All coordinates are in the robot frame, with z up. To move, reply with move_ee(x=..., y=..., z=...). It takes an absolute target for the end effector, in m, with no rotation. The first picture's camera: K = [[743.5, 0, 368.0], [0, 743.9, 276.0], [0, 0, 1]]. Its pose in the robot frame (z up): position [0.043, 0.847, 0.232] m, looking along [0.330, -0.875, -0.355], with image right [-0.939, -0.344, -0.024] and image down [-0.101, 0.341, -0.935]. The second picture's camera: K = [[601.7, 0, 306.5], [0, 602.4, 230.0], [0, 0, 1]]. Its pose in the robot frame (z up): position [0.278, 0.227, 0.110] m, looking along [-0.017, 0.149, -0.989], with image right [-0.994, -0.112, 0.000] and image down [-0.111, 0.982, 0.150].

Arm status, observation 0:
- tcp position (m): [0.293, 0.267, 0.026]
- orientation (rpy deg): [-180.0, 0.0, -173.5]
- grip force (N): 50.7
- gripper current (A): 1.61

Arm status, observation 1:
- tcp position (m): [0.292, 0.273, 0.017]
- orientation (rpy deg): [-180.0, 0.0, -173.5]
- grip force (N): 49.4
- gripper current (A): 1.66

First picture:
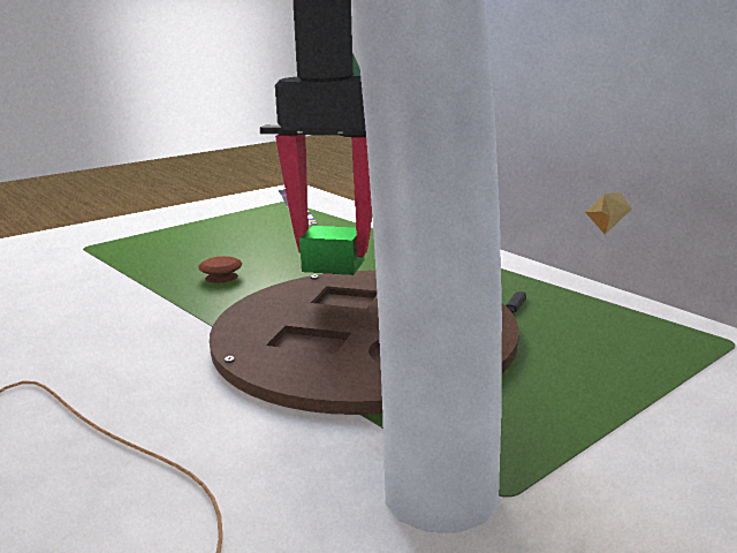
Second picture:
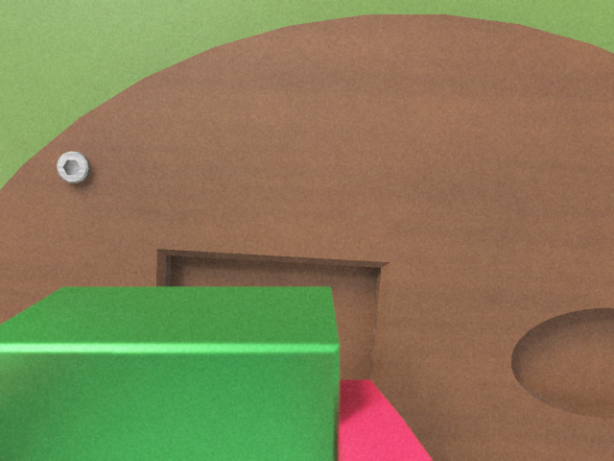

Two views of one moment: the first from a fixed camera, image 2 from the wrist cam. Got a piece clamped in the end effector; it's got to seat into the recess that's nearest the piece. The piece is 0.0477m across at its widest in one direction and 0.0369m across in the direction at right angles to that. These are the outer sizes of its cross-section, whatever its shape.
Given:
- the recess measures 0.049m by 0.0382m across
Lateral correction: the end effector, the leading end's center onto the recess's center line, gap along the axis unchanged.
move_ee(x=0.281, y=0.274, z=0.017)
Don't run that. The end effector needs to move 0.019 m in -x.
move_ee(x=0.273, y=0.273, z=0.017)
